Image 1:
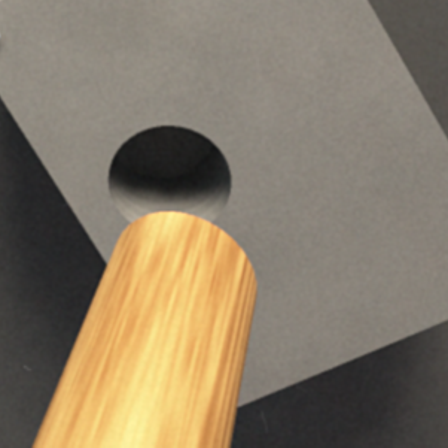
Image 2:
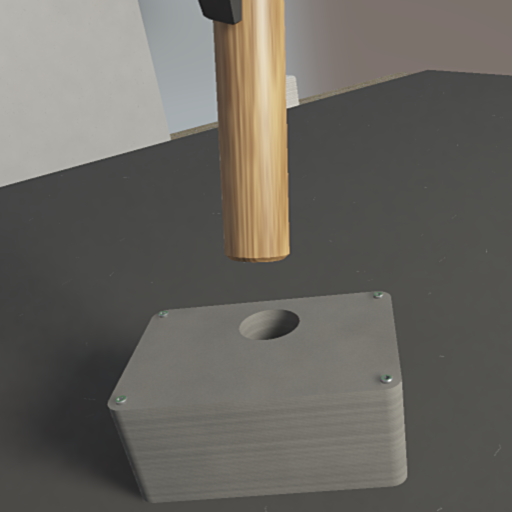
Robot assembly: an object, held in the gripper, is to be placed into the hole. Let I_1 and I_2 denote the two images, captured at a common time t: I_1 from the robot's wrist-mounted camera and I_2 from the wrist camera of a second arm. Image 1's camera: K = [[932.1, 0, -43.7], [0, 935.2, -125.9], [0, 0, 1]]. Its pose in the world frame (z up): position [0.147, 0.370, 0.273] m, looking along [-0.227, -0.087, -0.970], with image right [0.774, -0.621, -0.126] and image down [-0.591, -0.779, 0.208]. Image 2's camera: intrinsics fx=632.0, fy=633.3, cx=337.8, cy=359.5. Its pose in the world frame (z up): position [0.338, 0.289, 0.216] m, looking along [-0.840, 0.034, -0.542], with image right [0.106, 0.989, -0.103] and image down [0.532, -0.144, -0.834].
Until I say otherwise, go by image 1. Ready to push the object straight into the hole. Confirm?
No. Tilt the object's rear end 17 degrees right, pivoting on its tip. Then guide it straight in.
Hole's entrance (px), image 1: (169, 181)
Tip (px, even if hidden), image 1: (185, 268)
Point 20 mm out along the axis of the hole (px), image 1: (178, 234)
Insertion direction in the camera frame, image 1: [0.13, -0.21, 0.97]
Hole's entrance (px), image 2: (269, 324)
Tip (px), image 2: (257, 258)
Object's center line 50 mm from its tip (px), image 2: (252, 126)
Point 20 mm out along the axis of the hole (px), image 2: (261, 282)
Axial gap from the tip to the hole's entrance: 31.0 mm
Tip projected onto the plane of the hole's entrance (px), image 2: (269, 324)
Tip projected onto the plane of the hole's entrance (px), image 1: (169, 180)
